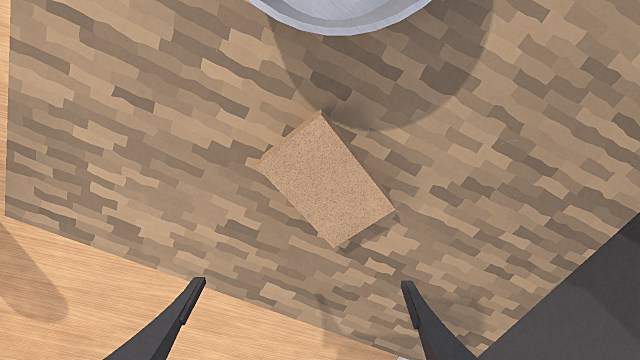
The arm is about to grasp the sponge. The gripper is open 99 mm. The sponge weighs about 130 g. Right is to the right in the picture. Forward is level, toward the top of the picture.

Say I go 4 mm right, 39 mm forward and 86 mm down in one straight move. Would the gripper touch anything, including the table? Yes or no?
No
